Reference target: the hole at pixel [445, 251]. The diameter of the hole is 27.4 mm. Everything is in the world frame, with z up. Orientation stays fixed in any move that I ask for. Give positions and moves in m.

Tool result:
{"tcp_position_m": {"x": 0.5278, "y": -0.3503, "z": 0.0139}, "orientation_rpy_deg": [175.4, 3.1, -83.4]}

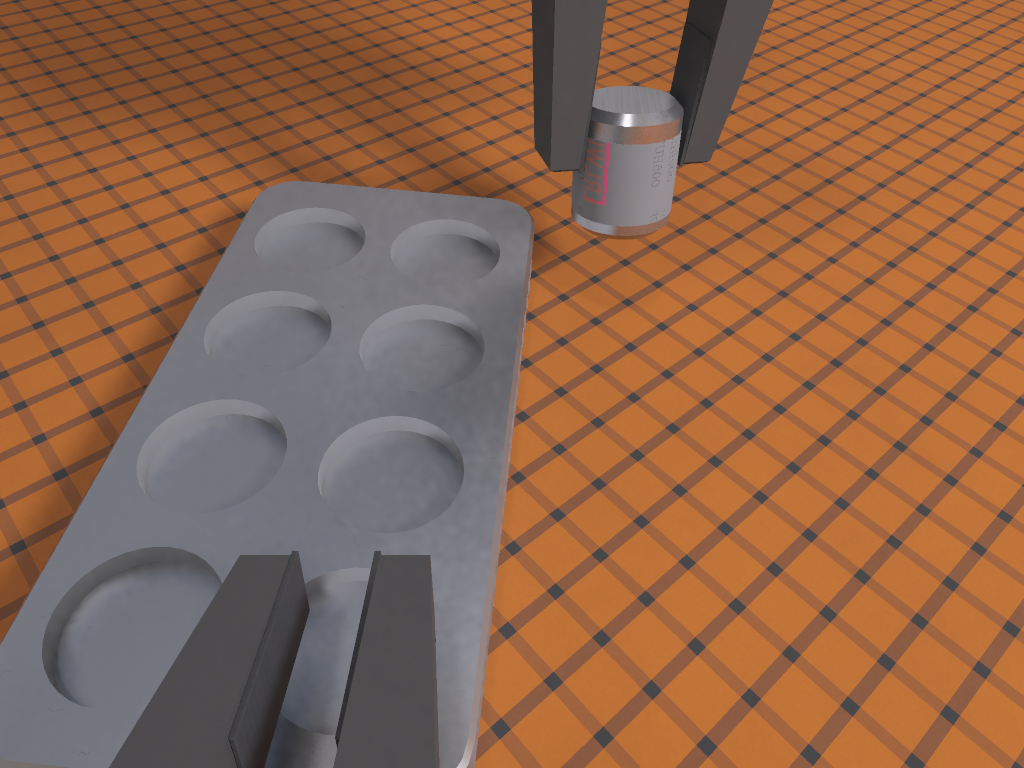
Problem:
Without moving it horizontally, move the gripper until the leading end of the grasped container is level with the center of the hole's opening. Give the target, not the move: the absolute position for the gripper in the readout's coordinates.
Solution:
{"x": 0.5278, "y": -0.3503, "z": 0.0060}
